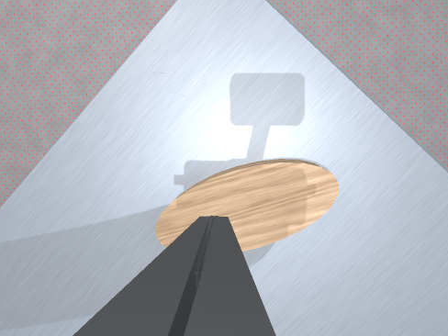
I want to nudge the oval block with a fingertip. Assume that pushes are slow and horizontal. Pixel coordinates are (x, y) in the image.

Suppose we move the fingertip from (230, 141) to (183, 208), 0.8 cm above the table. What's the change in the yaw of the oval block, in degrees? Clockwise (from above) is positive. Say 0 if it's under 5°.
-19
